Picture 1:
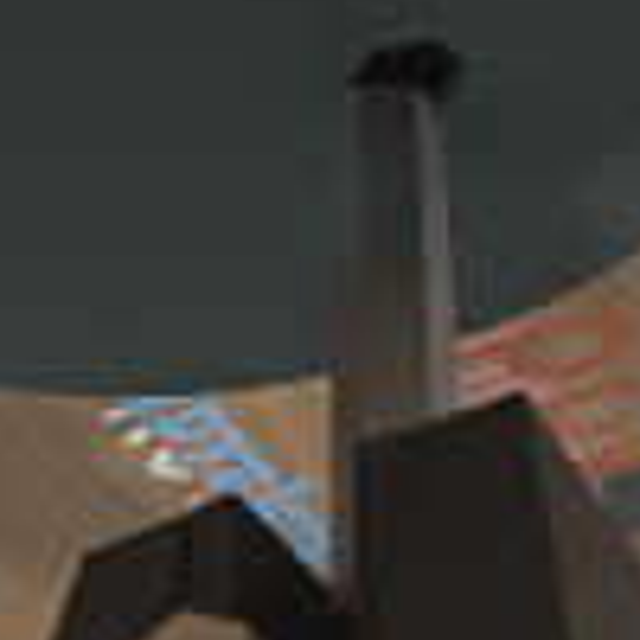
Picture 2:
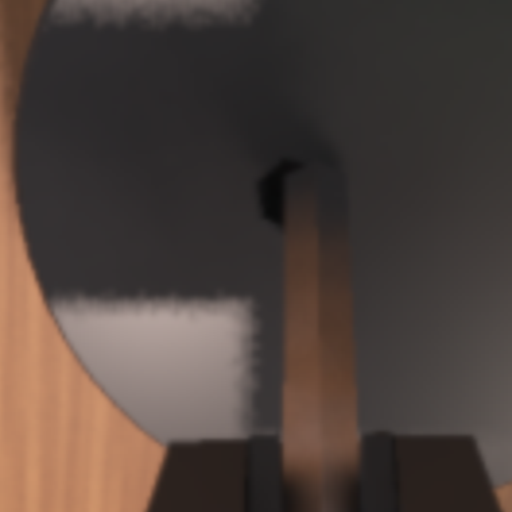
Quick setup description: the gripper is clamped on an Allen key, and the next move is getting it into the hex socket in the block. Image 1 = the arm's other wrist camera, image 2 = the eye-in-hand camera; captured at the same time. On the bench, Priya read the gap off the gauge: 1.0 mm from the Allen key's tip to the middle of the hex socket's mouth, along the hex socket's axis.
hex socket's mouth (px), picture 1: (408, 79)
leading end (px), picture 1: (385, 119)
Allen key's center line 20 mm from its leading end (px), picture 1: (394, 383)
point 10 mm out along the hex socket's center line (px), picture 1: (448, 229)
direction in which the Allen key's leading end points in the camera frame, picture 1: [-0.01, -0.85, 0.52]
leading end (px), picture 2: (316, 188)
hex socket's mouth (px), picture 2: (291, 198)
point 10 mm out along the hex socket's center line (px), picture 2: (285, 242)
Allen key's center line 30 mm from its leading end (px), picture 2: (321, 455)
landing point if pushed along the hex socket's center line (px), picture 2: (316, 184)
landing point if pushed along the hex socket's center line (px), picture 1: (382, 106)
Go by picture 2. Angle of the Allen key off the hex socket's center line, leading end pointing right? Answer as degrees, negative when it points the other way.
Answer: -4
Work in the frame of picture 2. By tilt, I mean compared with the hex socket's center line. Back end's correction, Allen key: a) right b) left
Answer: b
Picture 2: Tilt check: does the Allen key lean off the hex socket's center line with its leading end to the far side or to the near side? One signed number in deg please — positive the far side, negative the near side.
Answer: -17
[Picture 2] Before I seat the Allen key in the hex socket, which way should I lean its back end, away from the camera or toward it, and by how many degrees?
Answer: Toward the camera, by 17 degrees.
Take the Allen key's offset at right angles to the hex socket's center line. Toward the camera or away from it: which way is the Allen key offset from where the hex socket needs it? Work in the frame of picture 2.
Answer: Toward
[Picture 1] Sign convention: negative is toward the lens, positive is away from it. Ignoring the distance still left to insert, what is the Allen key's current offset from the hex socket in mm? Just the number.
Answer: 1.9
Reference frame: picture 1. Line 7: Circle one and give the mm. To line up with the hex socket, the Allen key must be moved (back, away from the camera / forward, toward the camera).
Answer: Forward, toward the camera, 1.9 mm
